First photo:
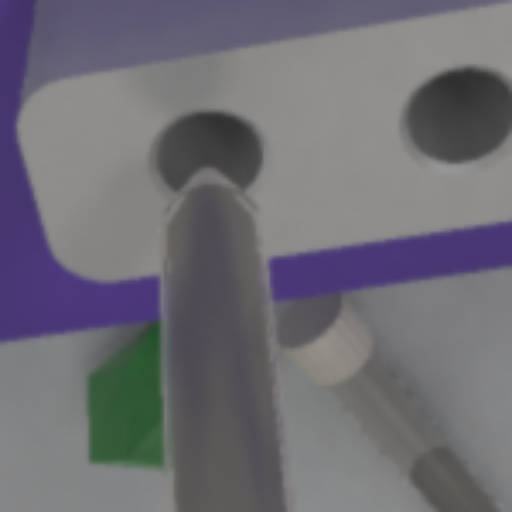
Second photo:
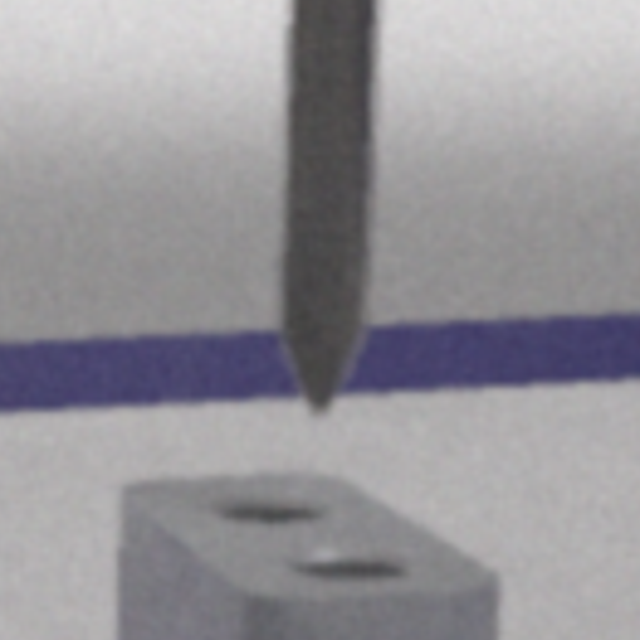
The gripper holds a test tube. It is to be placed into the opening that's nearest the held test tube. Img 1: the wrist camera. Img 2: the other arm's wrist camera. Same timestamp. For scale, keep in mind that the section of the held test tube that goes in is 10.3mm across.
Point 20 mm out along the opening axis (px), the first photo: (213,267)
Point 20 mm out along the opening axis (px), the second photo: (276,333)
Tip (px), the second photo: (318,412)
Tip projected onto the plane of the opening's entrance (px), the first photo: (206,123)

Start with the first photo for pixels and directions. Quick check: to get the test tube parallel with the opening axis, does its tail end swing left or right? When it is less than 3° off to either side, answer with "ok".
ok

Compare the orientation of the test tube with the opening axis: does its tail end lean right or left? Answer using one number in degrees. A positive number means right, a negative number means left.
1
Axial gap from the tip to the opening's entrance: 11.0 mm
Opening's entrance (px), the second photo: (271,509)
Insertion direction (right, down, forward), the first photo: [0.02, -0.61, 0.79]
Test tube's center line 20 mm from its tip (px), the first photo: (215,292)
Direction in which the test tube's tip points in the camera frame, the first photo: [0.00, -0.61, 0.79]

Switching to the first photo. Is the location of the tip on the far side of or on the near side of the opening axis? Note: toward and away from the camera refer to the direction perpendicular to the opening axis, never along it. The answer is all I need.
Near side
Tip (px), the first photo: (207,177)
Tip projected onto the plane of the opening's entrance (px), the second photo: (315,508)
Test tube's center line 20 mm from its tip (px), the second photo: (325,232)
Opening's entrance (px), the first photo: (209,162)
